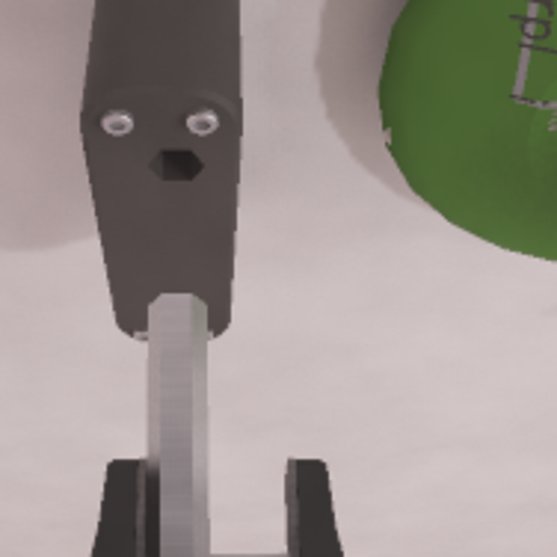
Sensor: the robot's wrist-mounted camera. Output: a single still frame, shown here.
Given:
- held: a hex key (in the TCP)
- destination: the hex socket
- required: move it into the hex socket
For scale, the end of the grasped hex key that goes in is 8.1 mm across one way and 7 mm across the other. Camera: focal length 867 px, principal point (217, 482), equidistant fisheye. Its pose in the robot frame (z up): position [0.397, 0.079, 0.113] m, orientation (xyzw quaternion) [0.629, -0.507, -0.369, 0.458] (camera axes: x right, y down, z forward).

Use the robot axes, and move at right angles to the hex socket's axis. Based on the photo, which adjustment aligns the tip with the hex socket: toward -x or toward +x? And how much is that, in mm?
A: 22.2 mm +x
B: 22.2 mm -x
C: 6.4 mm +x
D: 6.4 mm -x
C

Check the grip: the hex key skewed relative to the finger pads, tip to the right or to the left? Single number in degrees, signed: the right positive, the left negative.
-1

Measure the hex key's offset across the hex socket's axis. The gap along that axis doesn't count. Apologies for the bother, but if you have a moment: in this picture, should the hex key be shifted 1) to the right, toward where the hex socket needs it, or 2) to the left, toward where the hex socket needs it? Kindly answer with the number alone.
2

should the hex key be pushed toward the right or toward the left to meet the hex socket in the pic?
toward the left

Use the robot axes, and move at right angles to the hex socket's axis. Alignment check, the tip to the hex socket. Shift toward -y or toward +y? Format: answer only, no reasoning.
+y

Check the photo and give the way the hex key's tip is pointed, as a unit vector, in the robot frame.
[0.01, 0.02, -1.00]

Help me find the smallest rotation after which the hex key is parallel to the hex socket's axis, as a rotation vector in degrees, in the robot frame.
[-1, 1, 0]

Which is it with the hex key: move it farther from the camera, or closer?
Move it closer to the camera, 6.6 mm.
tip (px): (177, 302)
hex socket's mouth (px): (176, 165)
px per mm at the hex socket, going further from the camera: 4.3
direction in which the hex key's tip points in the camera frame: [-0.02, -0.96, 0.29]

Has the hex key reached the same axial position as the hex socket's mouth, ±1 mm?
no
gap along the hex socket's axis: 19.0 mm
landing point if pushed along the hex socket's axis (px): (180, 193)
